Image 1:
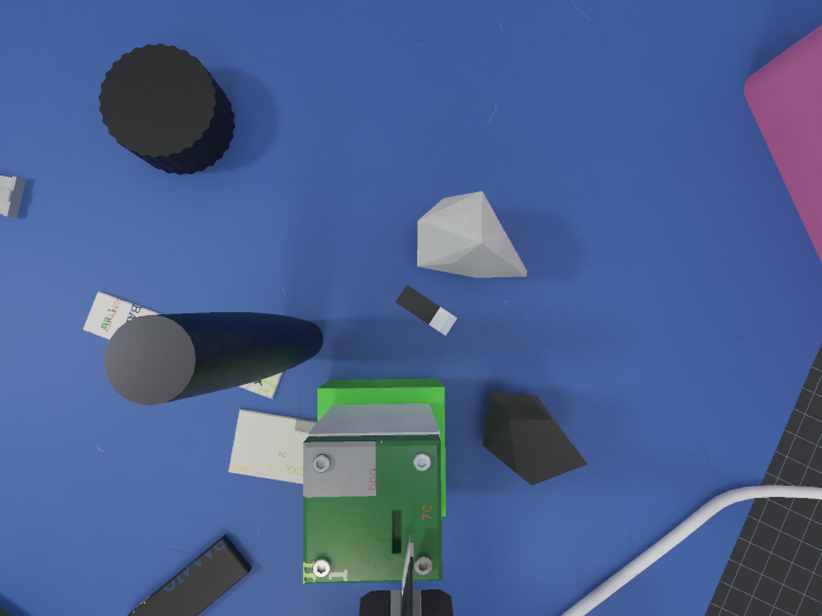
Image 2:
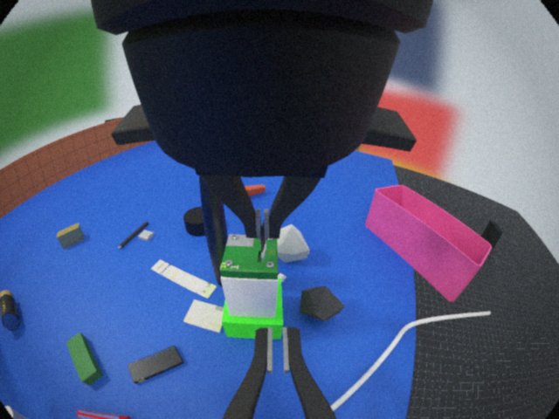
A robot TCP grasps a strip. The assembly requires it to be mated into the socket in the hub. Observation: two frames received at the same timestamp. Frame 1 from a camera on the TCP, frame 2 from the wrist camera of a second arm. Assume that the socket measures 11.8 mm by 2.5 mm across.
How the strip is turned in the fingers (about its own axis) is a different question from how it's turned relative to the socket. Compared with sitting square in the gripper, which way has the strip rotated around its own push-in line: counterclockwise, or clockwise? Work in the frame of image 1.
It has rotated clockwise, by 11 degrees.

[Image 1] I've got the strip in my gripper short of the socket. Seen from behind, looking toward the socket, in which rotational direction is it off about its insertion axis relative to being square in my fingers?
Clockwise

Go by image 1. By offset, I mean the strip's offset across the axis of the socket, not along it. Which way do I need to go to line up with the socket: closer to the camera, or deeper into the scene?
Closer to the camera.

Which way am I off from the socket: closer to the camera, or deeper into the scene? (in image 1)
Deeper into the scene.

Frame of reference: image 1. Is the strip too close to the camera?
No.

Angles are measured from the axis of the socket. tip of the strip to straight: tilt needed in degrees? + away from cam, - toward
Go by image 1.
+6°

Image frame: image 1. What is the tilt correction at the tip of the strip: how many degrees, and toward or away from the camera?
6° away from the camera

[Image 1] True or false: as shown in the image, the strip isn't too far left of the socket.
True

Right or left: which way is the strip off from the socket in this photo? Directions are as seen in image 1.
It's off to the right.

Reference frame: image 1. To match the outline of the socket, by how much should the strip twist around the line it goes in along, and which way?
Anticlockwise, 11°.

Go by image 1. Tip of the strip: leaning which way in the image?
Right

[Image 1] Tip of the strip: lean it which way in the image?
Left

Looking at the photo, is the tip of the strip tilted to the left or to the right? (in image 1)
To the right.
